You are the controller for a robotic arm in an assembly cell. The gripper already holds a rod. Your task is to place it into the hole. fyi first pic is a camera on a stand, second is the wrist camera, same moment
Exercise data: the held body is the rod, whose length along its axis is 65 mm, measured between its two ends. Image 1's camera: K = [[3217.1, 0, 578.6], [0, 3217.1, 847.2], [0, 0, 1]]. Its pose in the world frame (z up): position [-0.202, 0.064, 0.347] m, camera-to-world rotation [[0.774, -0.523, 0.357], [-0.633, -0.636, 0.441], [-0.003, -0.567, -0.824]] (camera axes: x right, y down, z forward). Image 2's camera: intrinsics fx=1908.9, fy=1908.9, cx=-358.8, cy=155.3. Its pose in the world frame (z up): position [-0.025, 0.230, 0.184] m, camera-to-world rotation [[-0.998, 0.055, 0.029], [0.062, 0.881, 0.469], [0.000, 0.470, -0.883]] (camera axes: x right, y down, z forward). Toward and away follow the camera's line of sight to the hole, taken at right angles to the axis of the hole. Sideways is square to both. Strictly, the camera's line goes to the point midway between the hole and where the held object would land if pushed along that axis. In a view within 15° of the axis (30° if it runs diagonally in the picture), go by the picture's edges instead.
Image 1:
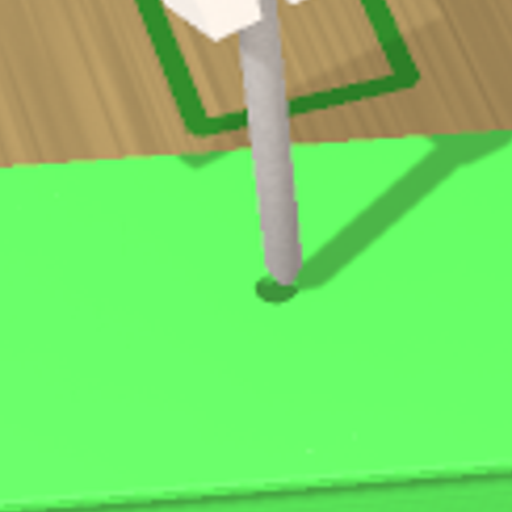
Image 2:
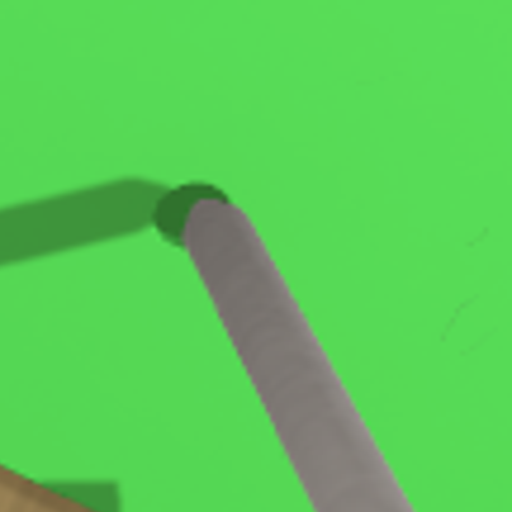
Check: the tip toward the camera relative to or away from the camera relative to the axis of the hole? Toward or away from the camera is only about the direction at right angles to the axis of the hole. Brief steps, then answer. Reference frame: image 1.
Image 1: tip at (285, 278), hole at (277, 286)
Image 2: tip at (206, 212), hole at (192, 217)
Let g be the gap along the axis, d the offset away from image 1's camera, and s the offset to the right in image 1
s ≈ 1.1 mm
In image 1 it looks 0.9 mm out along the axis: 0.7 g + 0.71 d = 0.9
In image 2 it looks 0.9 mm across the axis (right is positive): -0.85 d - 0.53 s = 0.9
Solving: g = 3.1 mm, d = -1.7 mm
=> Toward
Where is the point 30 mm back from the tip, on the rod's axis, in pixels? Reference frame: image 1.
(264, 83)
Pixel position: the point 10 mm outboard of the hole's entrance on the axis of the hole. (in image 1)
(270, 225)
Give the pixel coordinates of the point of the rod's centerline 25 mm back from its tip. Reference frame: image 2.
(325, 439)
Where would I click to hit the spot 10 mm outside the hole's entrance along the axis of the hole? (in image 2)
(232, 295)
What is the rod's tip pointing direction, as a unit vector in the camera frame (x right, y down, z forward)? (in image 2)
[0.00, -0.47, 0.88]
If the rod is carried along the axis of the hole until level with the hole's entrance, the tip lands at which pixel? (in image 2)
(194, 190)
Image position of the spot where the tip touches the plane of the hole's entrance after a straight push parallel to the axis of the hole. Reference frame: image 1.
(287, 296)
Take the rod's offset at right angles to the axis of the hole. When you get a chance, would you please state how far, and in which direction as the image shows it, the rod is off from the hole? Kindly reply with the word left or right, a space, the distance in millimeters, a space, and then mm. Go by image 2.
right 1.0 mm
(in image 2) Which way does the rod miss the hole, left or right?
right
